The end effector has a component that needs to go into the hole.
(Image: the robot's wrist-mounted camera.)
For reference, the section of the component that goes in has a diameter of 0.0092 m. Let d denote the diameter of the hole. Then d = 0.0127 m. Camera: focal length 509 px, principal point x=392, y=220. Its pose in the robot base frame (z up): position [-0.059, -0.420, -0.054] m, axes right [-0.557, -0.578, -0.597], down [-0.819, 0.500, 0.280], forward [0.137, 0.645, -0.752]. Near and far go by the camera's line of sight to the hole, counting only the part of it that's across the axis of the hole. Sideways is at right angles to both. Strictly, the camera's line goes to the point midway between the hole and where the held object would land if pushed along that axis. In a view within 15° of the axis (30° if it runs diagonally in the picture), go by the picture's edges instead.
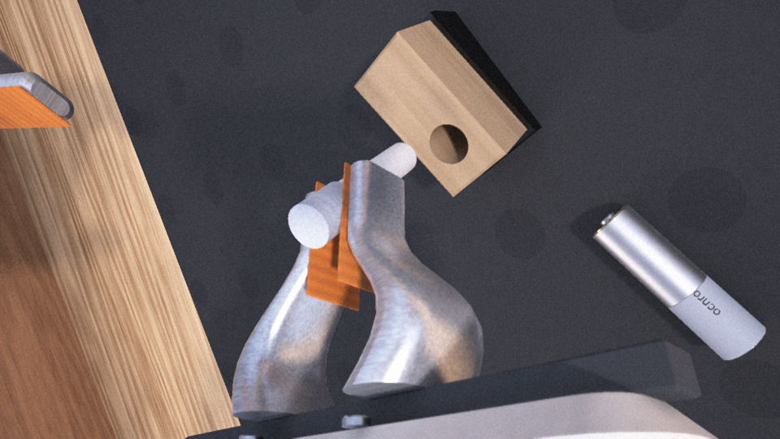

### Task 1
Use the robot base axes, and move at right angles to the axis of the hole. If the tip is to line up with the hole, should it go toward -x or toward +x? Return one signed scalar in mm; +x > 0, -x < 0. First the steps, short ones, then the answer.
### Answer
Move toward the bottom of the picture ≈ 5.9 mm, along [-0.98, 0.06, -0.21]
Move further from the camera ≈ -9.3 mm, along [0.06, 1.00, 0.01]
x: 5.9 × -0.98 + -9.3 × 0.06 = -6.3 mm
Answer: -6.3

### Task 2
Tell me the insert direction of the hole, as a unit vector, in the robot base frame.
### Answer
[0.21, 0.00, -0.98]

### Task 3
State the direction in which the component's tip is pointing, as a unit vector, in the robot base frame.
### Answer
[0.20, 0.03, -0.98]

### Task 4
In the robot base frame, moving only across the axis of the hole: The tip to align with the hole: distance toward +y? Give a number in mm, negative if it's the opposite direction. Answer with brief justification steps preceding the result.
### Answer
Move toward the bottom of the picture ≈ 5.9 mm, along [-0.98, 0.06, -0.21]
Move further from the camera ≈ -9.3 mm, along [0.06, 1.00, 0.01]
y: 5.9 × 0.06 + -9.3 × 1.0 = -8.9 mm
Answer: -8.9

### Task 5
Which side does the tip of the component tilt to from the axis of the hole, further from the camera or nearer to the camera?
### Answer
Further

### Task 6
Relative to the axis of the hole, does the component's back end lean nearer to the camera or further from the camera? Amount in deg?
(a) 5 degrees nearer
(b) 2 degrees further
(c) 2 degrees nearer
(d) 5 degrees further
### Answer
c

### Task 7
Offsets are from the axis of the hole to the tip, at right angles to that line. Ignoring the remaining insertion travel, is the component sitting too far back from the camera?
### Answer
Yes.

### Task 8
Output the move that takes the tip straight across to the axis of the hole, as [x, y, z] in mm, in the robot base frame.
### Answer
[-6.2, -9.0, -1.4]
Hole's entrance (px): x=448, y=144
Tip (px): x=403, y=156
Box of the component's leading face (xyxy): [391, 143, 416, 169]
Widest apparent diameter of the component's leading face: 28 px
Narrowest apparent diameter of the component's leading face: 23 px
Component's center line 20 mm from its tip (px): x=371, y=180
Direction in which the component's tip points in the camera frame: [0.45, -0.42, 0.78]
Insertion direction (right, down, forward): [0.46, -0.45, 0.76]
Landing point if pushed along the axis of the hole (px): x=416, y=146
